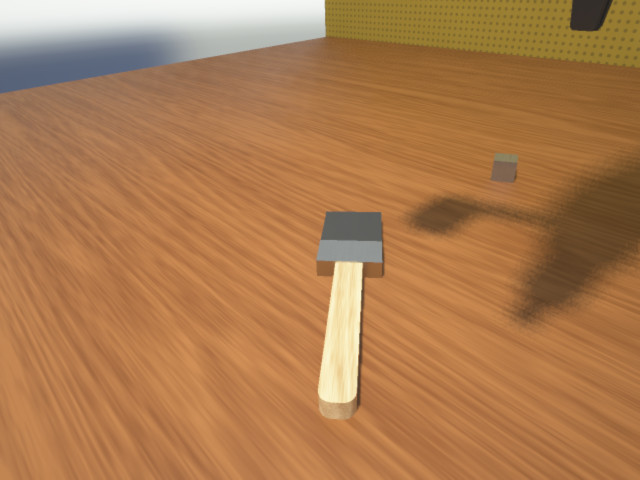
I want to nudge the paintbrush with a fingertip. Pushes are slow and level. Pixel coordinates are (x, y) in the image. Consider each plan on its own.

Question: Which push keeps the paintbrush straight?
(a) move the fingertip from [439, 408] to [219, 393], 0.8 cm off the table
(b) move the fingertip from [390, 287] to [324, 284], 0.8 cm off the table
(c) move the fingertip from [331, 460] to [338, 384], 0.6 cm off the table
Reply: (c)
